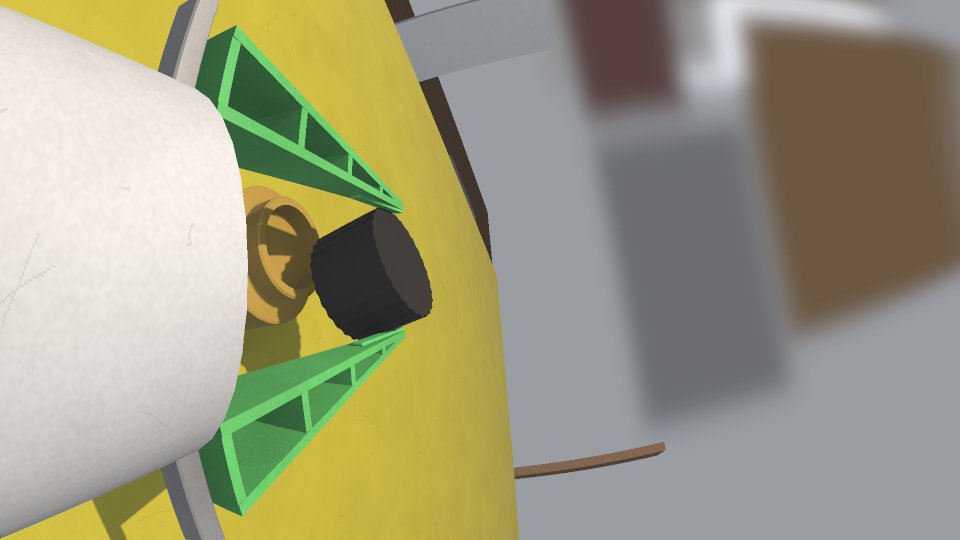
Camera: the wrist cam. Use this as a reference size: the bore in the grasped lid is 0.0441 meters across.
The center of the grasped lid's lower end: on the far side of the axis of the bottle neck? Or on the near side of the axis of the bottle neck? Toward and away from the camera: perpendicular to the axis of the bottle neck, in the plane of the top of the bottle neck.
Far side

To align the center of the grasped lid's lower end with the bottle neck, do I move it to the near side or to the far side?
Near side

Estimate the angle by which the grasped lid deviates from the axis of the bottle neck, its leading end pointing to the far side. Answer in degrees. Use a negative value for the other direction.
-2

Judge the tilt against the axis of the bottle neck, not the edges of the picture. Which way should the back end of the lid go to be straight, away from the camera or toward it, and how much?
Toward the camera, 2 degrees.

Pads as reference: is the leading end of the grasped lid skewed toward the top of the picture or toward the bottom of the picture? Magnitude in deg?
22° down

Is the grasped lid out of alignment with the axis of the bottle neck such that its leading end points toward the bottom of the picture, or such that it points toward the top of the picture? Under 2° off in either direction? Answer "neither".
Down

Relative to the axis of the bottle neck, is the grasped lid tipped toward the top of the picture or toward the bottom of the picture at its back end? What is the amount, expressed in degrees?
11° up

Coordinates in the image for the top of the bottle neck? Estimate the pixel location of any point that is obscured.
[294, 246]

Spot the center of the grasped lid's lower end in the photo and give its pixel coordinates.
[346, 287]

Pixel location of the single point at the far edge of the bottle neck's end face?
[320, 243]

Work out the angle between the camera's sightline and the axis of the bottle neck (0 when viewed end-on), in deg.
54

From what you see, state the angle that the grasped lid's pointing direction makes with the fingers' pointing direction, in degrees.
91

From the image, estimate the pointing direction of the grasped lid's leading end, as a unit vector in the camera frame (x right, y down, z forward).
[-0.91, 0.38, 0.16]

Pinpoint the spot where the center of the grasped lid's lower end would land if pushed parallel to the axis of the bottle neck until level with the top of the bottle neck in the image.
[325, 292]
